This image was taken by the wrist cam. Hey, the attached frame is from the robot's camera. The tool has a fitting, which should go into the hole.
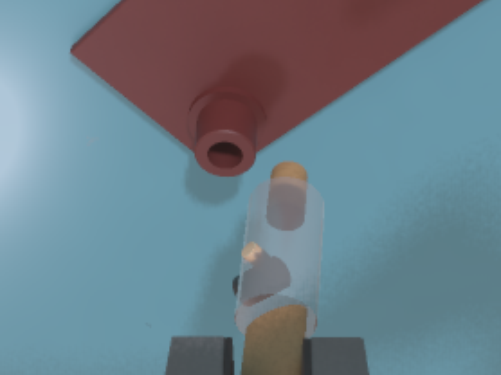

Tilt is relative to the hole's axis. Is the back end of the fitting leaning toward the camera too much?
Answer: Yes
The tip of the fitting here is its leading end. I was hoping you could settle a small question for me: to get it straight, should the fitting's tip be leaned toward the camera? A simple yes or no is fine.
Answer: Yes
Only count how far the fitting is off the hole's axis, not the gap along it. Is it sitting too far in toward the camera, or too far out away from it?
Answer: Too far in toward the camera
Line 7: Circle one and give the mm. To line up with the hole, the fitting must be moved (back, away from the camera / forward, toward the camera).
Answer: Back, away from the camera, 6 mm
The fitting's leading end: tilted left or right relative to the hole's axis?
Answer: right
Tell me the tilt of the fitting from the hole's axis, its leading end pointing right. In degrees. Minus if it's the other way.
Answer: +4
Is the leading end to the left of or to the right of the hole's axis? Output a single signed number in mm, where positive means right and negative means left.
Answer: +13
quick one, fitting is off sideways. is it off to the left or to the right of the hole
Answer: to the right
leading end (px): (289, 175)
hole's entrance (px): (225, 155)
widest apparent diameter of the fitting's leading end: 37 px
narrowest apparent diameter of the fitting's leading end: 29 px
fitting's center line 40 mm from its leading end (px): (274, 331)
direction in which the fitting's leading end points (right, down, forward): [0.07, -0.79, 0.61]
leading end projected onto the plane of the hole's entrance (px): (288, 135)
